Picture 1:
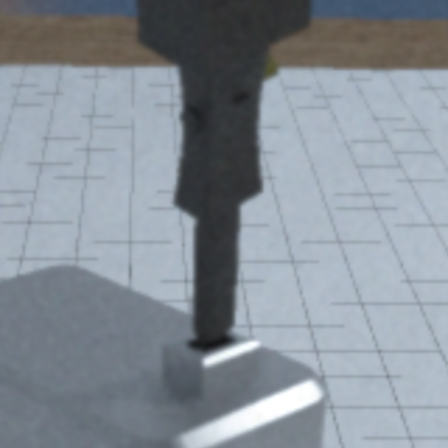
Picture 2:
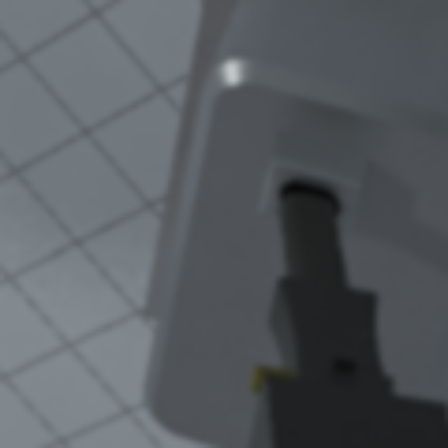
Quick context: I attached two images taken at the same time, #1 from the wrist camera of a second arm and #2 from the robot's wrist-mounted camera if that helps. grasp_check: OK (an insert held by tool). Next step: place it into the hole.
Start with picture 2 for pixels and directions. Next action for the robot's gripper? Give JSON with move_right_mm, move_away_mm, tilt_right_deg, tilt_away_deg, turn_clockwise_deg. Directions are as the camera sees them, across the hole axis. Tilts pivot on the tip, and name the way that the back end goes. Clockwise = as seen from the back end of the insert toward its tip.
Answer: {"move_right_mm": 0.0, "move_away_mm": 0.2, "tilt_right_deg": -12, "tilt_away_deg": 14, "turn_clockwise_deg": 0}
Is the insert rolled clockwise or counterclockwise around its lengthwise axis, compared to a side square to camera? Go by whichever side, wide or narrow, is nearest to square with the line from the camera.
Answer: clockwise
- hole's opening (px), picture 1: [211, 342]
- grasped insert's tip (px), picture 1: [213, 328]
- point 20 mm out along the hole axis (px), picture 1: [217, 144]
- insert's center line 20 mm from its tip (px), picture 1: [219, 157]
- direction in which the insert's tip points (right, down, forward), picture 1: [-0.01, 0.62, 0.79]
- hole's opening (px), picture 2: [309, 200]
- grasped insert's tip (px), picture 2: [306, 210]
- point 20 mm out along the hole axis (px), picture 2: [262, 362]
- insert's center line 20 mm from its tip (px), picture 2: [328, 340]
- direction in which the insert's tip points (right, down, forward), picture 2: [0.04, -0.26, 0.96]
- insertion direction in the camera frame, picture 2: [0.29, -0.42, 0.86]
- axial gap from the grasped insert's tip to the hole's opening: 1.6 mm
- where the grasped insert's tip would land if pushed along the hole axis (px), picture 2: [309, 198]
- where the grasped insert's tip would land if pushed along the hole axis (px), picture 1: [213, 342]
